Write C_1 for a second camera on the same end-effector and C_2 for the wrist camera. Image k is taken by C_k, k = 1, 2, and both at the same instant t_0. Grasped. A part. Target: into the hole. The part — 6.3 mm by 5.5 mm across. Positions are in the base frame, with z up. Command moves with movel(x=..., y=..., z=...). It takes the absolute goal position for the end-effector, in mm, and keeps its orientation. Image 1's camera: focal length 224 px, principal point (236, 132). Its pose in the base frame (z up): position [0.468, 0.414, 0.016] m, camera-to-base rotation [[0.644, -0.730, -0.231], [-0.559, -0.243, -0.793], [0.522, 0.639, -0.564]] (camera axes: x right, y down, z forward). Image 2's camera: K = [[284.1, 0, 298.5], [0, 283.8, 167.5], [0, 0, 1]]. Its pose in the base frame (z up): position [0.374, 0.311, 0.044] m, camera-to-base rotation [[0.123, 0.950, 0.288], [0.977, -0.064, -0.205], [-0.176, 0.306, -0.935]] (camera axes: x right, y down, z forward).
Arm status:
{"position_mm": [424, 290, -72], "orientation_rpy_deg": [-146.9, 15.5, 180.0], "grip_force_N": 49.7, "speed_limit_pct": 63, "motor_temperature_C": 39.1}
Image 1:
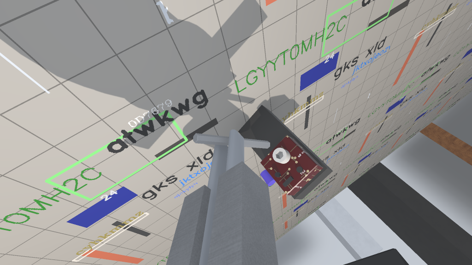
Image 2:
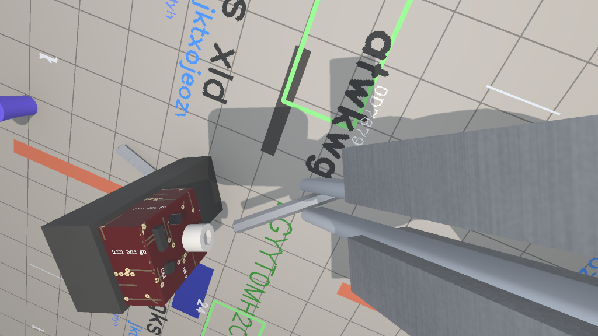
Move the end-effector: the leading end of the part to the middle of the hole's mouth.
movel(x=424, y=281, z=-63)
